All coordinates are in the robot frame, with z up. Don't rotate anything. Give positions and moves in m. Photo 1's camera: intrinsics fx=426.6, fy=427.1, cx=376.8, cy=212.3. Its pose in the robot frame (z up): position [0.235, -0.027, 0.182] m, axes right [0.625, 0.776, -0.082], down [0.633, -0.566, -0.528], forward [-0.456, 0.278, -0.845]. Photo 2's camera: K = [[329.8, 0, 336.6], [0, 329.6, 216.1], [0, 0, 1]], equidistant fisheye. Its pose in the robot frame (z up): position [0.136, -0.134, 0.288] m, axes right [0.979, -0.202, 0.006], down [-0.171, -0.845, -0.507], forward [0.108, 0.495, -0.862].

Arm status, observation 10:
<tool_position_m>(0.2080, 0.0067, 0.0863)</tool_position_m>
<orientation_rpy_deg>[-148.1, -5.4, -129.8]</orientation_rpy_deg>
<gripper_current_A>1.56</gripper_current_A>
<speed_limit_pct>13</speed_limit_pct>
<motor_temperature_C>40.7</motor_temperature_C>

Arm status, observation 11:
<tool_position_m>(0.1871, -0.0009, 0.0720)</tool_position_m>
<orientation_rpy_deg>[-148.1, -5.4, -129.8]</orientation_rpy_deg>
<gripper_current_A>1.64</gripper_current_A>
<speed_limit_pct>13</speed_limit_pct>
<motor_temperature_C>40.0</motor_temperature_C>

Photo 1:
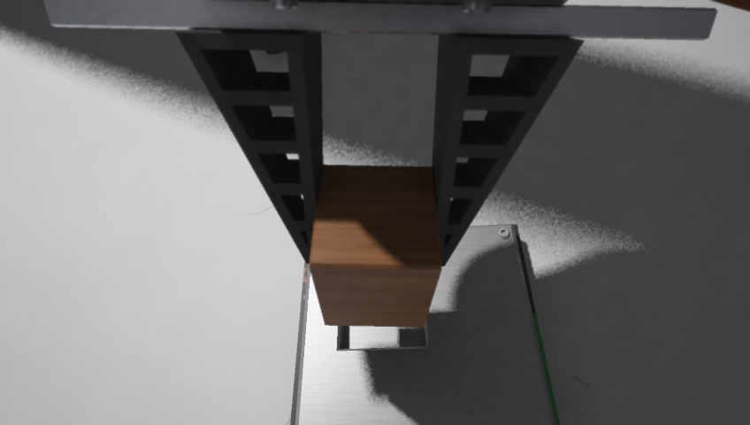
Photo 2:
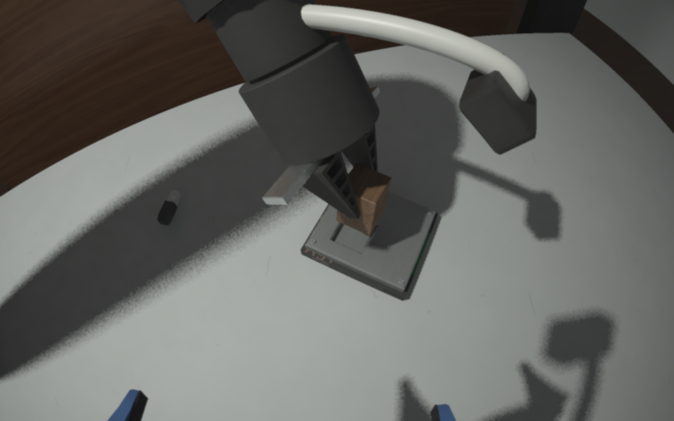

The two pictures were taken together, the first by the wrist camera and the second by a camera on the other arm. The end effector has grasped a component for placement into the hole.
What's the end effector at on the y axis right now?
-0.0009
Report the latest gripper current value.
1.64 A
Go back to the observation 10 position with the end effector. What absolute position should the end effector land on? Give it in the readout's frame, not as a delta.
(0.2080, 0.0067, 0.0863)
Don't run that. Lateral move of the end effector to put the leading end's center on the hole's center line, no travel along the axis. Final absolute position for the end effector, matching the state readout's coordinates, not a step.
(0.1840, 0.0013, 0.0720)
